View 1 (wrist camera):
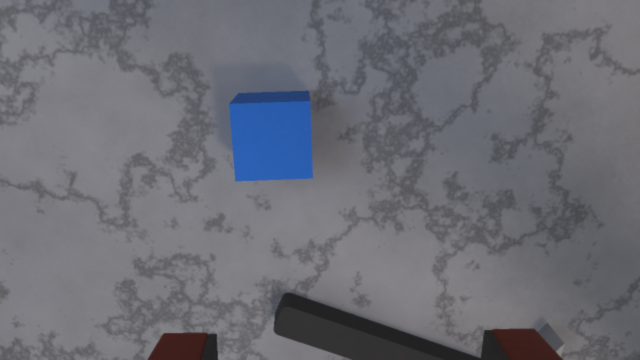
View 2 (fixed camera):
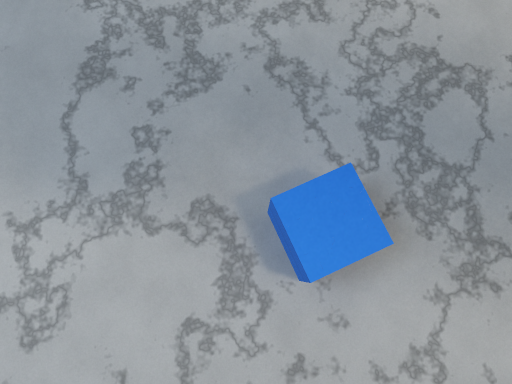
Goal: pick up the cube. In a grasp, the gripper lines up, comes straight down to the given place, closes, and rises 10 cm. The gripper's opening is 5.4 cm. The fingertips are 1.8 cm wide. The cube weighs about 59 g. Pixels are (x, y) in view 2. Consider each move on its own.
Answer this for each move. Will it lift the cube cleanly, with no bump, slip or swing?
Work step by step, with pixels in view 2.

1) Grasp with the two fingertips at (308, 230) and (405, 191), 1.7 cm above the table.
Way in: a finger hits the cube at (305, 207).
Answer: No

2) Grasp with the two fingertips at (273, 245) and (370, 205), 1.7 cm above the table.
Way in: clear.
The fingers overlap it by 2.4 cm from their tips.
Width at the pads: 4.0 cm
Once gripped, the pads press on it head-on.
Weight: about 59 g
Center of mass: (323, 226), 0.1 cm horizontally from the middle of where it's gripped
The pads can hold that.
Answer: Yes

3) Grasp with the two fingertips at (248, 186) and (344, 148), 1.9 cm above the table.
Way in: clear.
Between the pads: nothing. They close 0.3 cm to the side of it.
Answer: No

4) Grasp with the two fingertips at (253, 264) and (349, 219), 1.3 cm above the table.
Way in: a finger hits the cube at (376, 228).
Answer: No

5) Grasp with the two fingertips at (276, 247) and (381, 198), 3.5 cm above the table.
Way in: clear.
The fingers overlap it by 0.6 cm from their tips.
Width at the pads: 3.9 cm
Once gripped, the pads press on it head-on.
Weight: about 59 g
Center of mass: (323, 226), 0.0 cm horizontally from the middle of where it's gripped
The pads can hold that.
Answer: Yes
